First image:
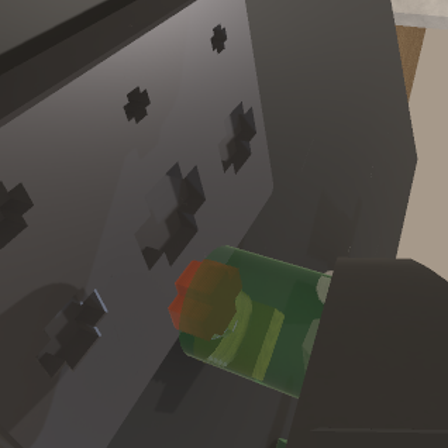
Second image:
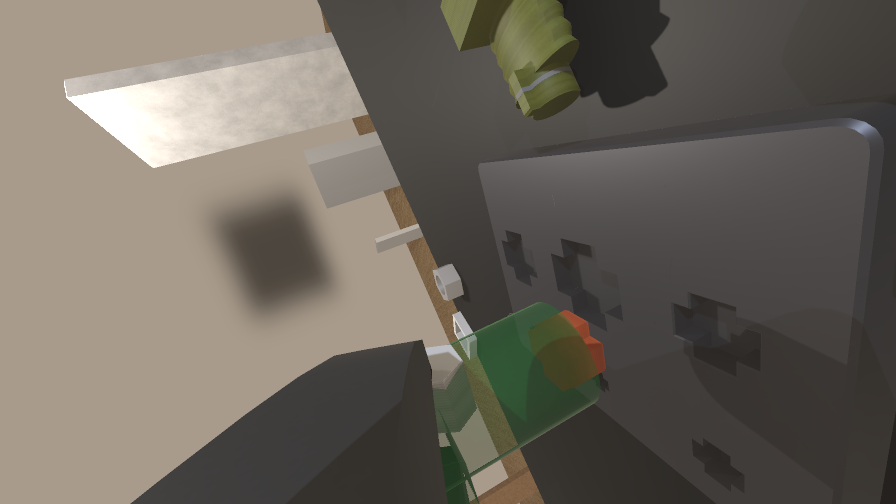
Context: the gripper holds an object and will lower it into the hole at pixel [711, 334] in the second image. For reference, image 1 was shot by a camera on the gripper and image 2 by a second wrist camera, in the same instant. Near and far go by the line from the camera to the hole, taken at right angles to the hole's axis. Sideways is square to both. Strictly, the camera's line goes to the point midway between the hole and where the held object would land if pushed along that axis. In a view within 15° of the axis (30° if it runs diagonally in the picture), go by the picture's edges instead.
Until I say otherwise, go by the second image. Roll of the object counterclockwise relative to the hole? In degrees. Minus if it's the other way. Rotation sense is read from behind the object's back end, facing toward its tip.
-2
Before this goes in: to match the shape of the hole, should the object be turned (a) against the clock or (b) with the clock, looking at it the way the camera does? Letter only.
a
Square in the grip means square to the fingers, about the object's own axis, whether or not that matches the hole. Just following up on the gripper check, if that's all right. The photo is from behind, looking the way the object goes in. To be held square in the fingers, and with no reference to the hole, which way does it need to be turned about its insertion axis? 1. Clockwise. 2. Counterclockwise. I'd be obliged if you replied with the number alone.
1
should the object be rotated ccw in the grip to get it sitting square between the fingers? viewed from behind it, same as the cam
no
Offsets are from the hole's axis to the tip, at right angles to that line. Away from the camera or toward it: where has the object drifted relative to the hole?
Away from it
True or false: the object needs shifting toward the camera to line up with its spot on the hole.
True
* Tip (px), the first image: [189, 291]
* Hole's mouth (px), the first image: [74, 333]
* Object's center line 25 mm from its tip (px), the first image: [298, 328]
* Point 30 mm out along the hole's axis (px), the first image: [203, 386]
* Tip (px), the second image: [581, 340]
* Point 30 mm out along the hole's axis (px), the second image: [583, 412]
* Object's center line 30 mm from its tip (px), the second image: [456, 407]
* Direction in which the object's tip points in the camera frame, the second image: [0.90, -0.35, 0.26]
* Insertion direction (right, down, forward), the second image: [0.90, -0.35, 0.26]
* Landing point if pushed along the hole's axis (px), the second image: [640, 309]
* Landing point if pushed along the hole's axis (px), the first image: [125, 269]
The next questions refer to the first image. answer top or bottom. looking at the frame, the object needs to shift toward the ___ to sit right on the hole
bottom
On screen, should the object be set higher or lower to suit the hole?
lower
